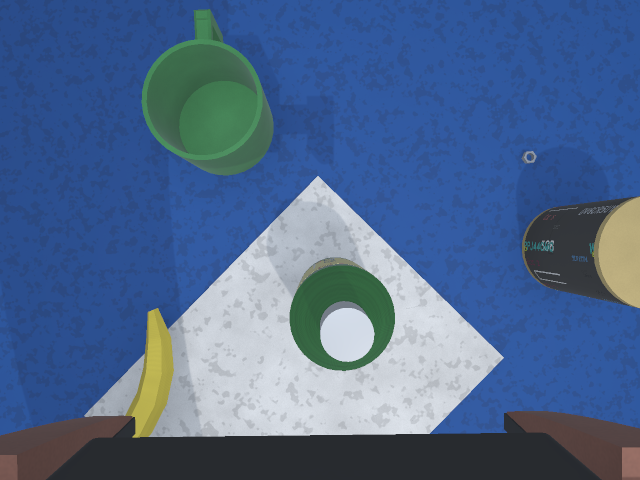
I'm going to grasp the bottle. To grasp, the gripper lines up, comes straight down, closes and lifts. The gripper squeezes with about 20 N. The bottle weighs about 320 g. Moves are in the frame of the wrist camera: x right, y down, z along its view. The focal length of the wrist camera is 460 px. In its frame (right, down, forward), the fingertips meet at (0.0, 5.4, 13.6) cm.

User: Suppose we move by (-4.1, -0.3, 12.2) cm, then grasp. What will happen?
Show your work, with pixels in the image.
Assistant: Open fingertips: (149, 332) and (343, 330)
Their height above the table: 14.4 cm
Way in: a finger hits the bottle at (346, 334).
Answer: A finger hits the bottle on the way in.

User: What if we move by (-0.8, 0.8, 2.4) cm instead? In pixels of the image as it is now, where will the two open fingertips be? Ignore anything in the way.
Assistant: (140, 419) and (453, 416)

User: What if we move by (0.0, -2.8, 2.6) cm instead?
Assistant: (164, 316) and (474, 313)

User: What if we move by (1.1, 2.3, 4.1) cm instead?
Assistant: (206, 443) and (489, 440)

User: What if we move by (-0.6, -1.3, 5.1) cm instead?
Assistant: (171, 343) and (439, 340)

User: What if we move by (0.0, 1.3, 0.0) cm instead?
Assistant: (135, 469) and (503, 465)

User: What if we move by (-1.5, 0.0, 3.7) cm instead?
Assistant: (135, 385) and (425, 382)
